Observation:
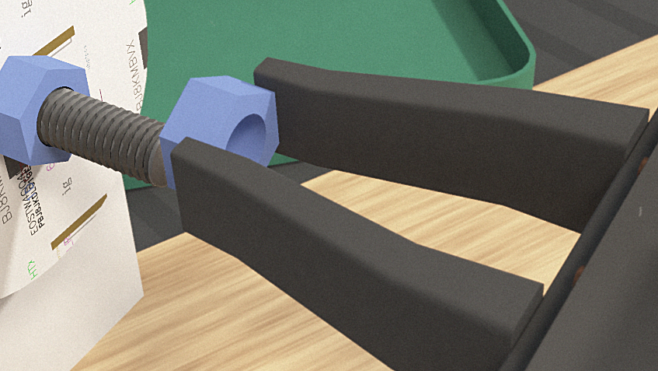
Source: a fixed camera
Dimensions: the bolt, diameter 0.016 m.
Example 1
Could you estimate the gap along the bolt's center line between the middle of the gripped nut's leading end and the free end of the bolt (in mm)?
15 mm

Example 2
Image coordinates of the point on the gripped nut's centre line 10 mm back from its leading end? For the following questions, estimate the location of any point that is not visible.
[232, 143]

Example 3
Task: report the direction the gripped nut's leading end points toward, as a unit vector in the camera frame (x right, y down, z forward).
[-0.83, -0.34, 0.44]

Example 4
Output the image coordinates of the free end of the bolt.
[170, 158]

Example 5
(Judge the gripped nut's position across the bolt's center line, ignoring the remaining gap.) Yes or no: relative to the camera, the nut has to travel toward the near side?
No

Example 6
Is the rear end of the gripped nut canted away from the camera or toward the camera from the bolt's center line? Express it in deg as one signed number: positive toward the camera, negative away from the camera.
1

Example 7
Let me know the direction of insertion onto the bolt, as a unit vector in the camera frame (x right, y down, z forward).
[-0.84, -0.32, 0.43]

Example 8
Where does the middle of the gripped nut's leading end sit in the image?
[196, 130]

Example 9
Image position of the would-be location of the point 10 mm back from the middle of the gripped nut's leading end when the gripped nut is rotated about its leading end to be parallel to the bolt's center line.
[232, 143]
